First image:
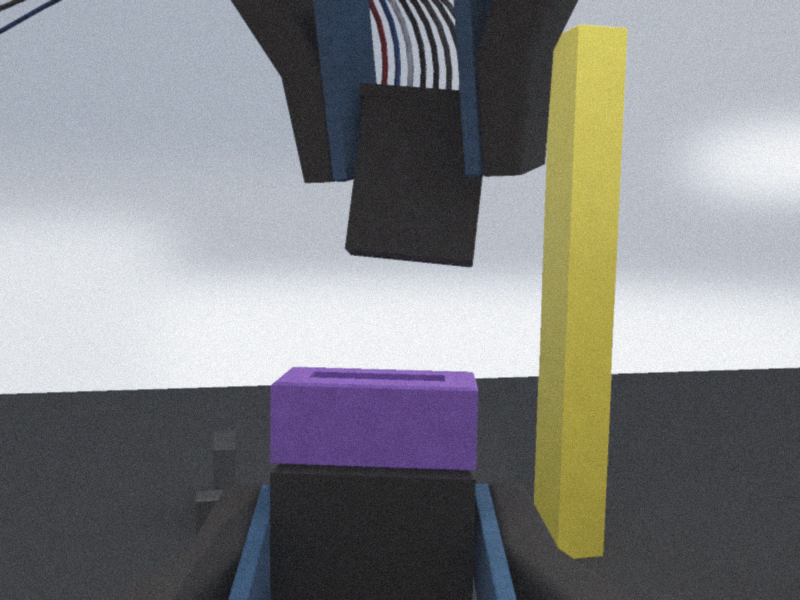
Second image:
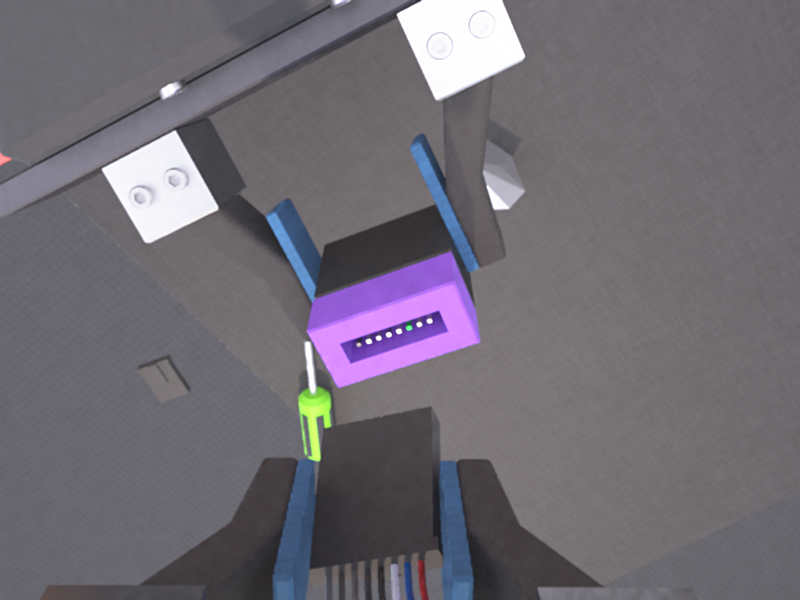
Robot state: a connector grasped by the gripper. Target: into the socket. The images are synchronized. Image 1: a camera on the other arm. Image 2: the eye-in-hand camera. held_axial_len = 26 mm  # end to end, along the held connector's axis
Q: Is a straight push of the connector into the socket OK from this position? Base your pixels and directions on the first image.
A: No. Swing the connector's tail end 6° left and 10° to the near side, pivoting on its leading end. Turn it 3° counterclockwise, as seen from its tail end. Shift the connector 4.3 mm left and 4.6 mm to the near side. Then guide it straight in.
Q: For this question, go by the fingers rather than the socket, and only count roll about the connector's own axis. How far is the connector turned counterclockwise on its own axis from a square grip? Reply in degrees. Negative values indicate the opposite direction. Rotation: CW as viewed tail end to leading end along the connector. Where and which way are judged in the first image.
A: 20
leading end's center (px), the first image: [409, 259]
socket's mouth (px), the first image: [378, 376]
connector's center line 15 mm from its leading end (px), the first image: [420, 162]
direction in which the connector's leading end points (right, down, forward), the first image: [-0.12, 0.99, -0.10]
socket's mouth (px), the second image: [393, 337]
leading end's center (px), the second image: [381, 424]
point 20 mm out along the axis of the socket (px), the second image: [391, 407]
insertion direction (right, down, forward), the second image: [0.01, -0.52, 0.86]
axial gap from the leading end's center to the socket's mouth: 16.9 mm
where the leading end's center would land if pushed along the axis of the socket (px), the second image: [383, 364]
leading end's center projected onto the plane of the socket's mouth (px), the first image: [407, 371]
